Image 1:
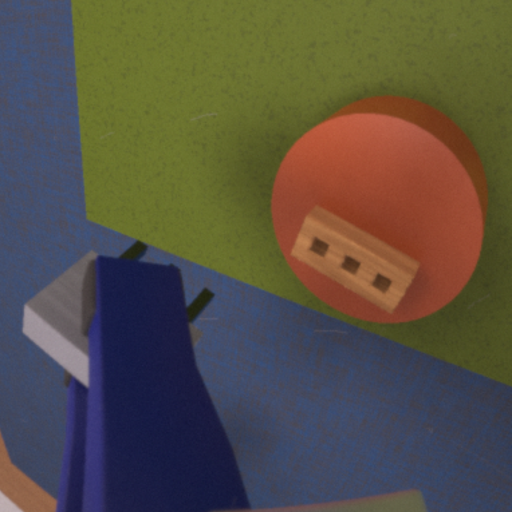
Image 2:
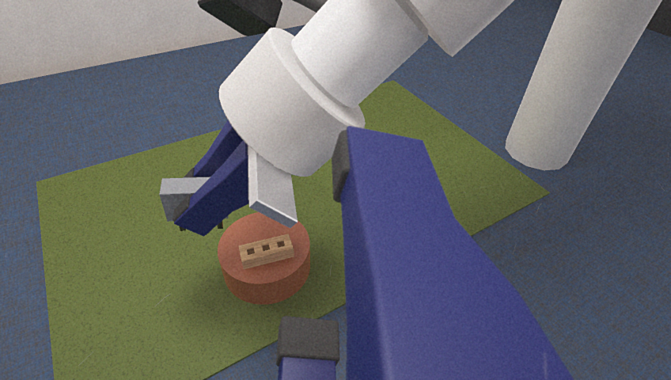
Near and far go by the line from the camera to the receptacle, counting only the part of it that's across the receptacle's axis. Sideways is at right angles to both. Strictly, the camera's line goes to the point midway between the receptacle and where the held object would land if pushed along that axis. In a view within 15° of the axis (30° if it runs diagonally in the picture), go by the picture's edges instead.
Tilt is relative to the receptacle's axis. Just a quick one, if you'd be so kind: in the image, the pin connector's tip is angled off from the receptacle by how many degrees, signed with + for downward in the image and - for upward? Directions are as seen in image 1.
-5.4°
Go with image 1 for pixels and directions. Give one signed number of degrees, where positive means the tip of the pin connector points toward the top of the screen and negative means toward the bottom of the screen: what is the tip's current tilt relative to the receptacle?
5.4
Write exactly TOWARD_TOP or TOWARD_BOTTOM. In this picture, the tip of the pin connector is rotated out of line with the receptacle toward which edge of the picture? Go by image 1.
TOWARD_TOP
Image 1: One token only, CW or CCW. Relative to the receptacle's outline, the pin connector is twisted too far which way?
CW
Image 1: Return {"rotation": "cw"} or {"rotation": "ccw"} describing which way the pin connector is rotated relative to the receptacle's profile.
{"rotation": "cw"}
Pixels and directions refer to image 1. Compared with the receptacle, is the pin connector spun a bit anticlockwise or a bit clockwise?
clockwise
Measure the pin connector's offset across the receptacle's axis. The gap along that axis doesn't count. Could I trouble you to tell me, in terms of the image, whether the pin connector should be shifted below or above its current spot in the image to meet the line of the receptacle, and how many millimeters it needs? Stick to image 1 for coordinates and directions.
Below, 37.7 mm
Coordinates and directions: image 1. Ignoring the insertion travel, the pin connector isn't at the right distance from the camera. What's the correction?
Bring it closer to the camera.
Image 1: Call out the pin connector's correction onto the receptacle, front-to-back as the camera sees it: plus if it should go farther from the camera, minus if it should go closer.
-15.6 mm
